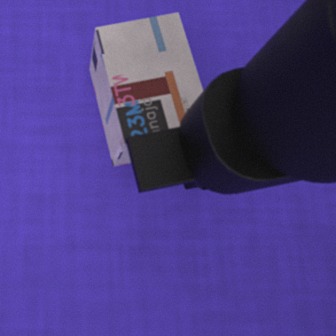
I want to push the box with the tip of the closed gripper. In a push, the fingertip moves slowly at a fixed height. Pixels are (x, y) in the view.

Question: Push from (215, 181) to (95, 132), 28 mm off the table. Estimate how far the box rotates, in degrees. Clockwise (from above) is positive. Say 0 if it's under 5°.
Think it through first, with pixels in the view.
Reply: In the view, it goes mostly left.
The center of mass is at (143, 94). Projected to the push's height, it's at (145, 89).
The push's line passes below the center of mass.
Pushing left, below the center of mass, turns it clockwise.
Answer: 29
